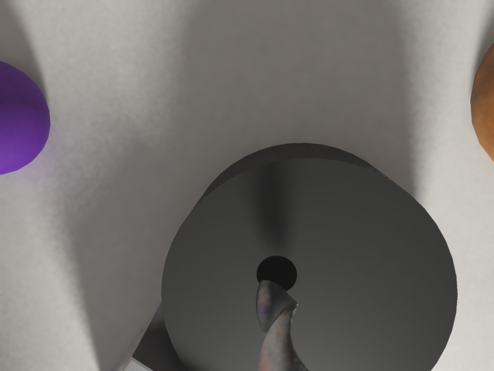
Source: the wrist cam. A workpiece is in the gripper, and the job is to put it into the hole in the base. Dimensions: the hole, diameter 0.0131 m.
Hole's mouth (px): (276, 274)
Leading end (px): (275, 292)
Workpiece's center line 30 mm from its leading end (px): (282, 356)
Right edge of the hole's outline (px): (297, 275)
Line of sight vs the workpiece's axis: 29 degrees
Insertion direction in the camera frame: [0.07, -0.22, 0.97]
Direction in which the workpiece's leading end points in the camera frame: [0.01, -0.25, 0.97]
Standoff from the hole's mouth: 6.8 mm
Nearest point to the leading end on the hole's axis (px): (276, 284)
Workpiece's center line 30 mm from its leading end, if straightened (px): (275, 352)
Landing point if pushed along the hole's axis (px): (275, 282)
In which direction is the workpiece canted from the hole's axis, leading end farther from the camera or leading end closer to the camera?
Closer
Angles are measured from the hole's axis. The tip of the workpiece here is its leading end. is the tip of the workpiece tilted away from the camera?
no
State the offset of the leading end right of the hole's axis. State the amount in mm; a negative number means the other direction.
-0.5
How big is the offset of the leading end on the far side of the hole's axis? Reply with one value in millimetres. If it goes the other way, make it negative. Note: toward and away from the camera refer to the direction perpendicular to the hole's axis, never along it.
2.8
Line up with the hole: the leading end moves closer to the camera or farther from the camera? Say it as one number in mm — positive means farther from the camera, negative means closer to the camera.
-2.8
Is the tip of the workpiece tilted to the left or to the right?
The tip is tilted to the left.
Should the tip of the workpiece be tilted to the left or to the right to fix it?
The tip should be tilted to the right.
